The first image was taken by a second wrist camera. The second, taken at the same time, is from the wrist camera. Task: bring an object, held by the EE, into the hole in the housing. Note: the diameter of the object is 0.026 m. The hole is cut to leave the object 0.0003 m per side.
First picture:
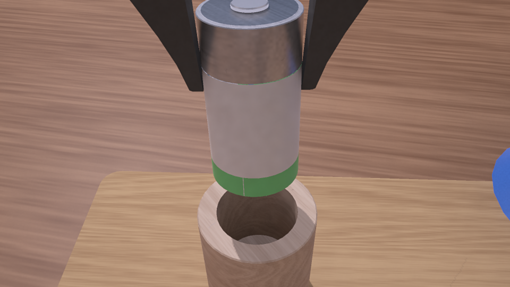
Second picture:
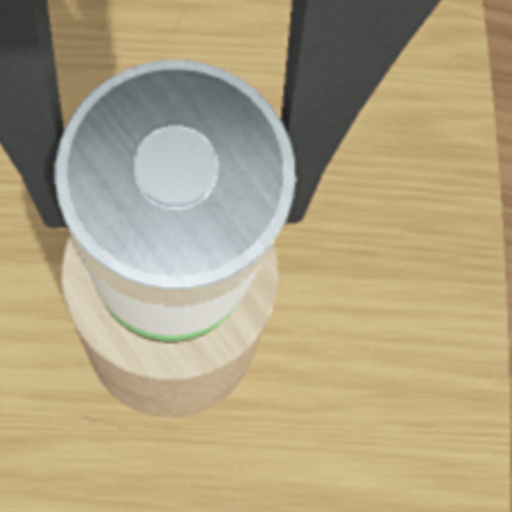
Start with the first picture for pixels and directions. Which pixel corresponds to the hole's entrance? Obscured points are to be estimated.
[257, 210]

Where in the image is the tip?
[255, 168]

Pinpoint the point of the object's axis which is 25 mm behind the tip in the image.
[252, 97]

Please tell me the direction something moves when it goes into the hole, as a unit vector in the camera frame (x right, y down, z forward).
[0.02, 0.73, 0.68]

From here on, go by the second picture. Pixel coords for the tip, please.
[171, 259]

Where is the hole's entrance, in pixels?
[169, 270]

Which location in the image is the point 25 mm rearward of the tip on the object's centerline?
[172, 223]

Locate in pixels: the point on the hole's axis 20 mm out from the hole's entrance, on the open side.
[169, 233]

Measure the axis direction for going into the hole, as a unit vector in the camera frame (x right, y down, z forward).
[-0.01, 0.23, 0.97]

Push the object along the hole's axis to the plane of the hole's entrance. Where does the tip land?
[171, 288]

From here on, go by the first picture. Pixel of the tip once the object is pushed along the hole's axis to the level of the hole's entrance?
[256, 202]

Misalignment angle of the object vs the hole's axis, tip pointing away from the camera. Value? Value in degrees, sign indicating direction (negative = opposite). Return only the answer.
-6.7

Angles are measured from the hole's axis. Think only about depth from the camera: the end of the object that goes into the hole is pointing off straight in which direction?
Toward the camera

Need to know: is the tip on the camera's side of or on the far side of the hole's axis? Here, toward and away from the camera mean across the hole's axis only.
far side

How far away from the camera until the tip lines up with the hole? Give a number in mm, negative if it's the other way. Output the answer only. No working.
-3.2

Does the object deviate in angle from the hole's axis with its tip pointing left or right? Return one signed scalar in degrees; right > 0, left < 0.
+0.6

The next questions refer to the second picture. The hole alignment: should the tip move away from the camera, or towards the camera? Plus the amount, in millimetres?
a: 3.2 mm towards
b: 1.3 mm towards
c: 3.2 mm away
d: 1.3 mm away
c

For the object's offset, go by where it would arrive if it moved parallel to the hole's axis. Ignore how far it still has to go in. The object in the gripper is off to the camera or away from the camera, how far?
To the camera, 3.2 mm.

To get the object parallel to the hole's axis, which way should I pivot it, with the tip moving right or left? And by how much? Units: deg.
0.6° right
